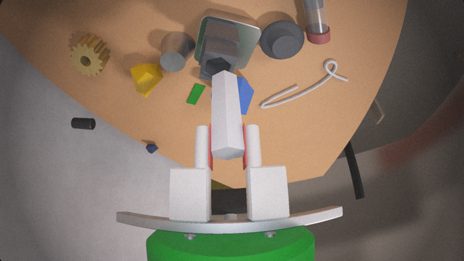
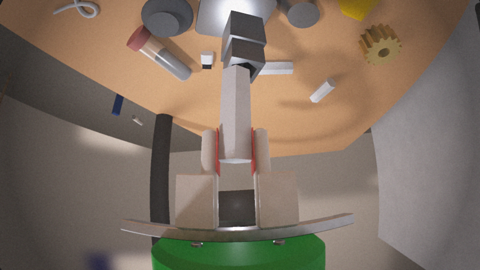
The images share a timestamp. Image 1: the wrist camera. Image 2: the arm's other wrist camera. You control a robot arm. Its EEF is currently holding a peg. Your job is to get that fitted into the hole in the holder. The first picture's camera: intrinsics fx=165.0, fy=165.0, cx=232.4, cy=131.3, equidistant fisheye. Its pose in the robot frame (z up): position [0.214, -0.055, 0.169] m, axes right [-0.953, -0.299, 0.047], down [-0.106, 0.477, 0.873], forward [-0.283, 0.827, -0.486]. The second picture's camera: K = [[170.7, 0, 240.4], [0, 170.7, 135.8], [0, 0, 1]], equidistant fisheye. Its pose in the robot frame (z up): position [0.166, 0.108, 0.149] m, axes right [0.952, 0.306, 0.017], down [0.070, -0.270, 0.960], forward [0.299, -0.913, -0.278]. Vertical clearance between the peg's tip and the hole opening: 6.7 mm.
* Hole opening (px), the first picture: (217, 68)
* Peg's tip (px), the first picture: (224, 80)
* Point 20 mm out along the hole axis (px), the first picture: (217, 88)
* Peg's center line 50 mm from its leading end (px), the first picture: (227, 145)
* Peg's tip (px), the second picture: (235, 74)
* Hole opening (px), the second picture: (242, 71)
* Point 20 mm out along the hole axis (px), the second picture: (243, 96)
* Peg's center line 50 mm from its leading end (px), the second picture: (235, 151)
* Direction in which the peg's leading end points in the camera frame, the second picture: [0.00, -0.96, 0.28]
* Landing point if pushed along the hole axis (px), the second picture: (235, 66)
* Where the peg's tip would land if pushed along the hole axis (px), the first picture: (224, 74)

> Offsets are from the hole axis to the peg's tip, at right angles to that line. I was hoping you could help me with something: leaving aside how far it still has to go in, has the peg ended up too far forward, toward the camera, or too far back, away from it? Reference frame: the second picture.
forward

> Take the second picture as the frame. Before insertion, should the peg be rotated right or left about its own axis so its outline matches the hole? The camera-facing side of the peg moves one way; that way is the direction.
Right

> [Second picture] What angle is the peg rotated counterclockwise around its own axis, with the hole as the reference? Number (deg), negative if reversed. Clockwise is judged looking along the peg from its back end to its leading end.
16

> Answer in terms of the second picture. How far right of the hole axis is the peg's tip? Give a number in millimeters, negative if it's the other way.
-4.6

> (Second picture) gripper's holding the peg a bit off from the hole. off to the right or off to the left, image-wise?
to the left
